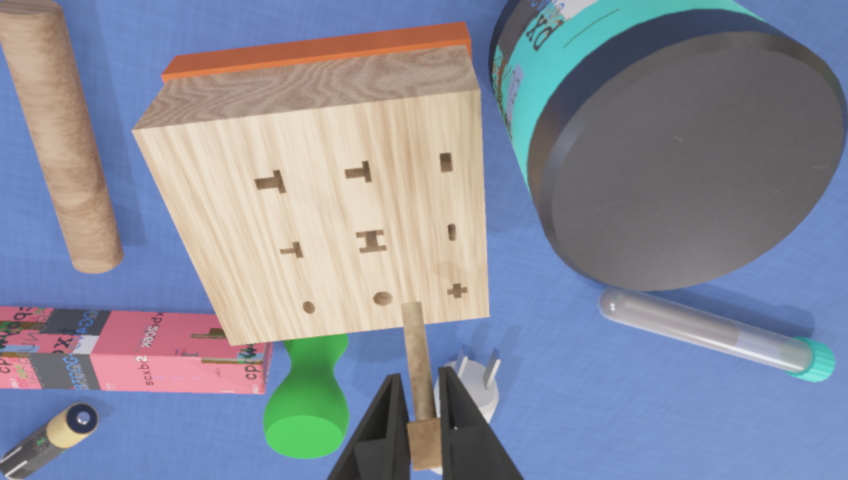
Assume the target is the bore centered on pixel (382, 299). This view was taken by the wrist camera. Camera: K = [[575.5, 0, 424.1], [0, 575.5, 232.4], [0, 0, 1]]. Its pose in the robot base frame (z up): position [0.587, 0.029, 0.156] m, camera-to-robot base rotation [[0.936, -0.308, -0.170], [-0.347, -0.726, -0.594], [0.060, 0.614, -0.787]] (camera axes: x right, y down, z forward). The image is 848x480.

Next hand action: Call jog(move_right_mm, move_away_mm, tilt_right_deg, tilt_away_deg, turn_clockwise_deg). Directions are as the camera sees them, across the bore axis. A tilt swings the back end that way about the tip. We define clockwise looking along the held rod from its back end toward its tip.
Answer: jog(-7.4, 10.6, -5, -33, 0)
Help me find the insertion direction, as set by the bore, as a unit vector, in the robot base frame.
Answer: [0.00, 0.00, -1.00]
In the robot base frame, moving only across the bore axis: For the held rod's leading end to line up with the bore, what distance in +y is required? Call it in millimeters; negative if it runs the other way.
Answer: -7
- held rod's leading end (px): [411, 304]
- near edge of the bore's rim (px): [382, 292]
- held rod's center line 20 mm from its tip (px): [421, 385]
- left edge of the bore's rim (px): [373, 299]
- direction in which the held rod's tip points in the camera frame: [-0.14, -0.94, 0.32]
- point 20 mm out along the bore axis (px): [383, 355]
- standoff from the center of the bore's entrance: 13 mm
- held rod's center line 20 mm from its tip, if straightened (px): [414, 367]
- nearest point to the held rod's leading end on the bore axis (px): [383, 333]
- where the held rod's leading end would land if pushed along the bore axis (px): [409, 270]
